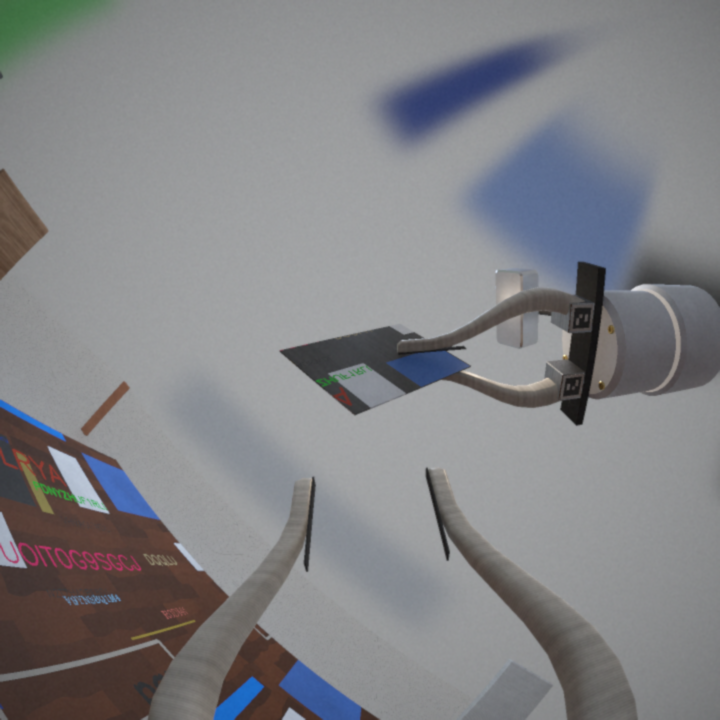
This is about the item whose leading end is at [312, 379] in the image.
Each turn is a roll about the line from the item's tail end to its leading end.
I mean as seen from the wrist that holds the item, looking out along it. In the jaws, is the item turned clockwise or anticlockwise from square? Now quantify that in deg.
15 degrees anticlockwise
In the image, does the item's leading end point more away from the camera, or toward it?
Toward
